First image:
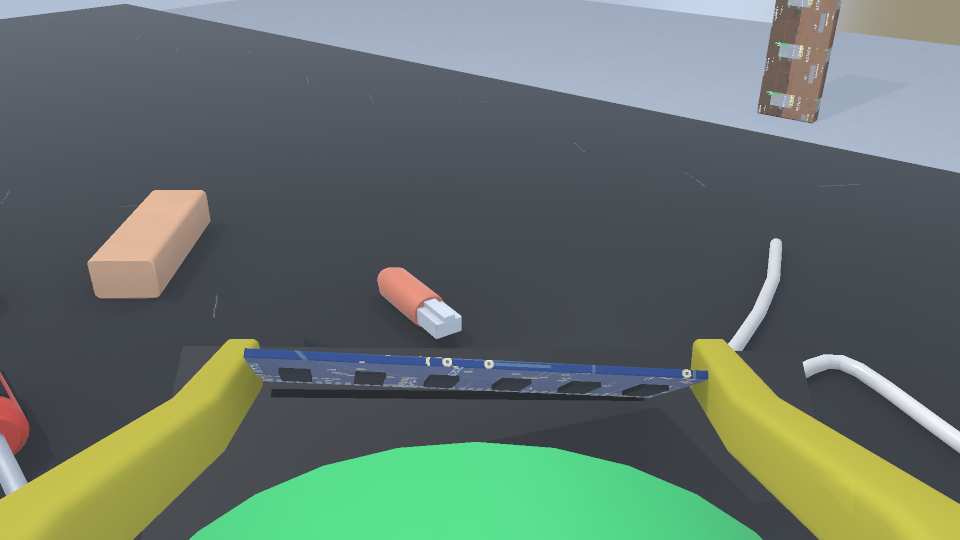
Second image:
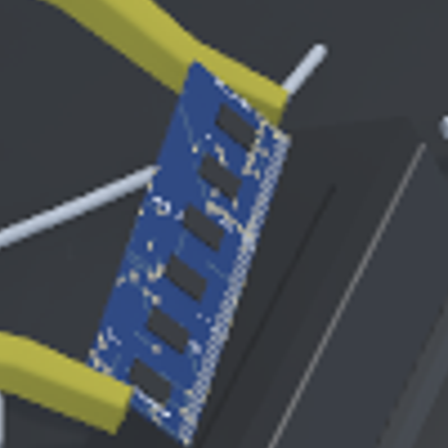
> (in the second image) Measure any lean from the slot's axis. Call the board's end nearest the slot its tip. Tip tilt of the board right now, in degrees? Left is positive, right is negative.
-17°
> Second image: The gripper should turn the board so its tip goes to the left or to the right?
So the tip goes to the left.
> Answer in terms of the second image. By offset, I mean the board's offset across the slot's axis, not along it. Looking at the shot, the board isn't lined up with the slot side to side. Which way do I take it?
Right
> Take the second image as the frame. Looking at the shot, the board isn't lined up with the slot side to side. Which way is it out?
Left
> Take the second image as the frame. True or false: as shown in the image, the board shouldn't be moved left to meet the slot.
True
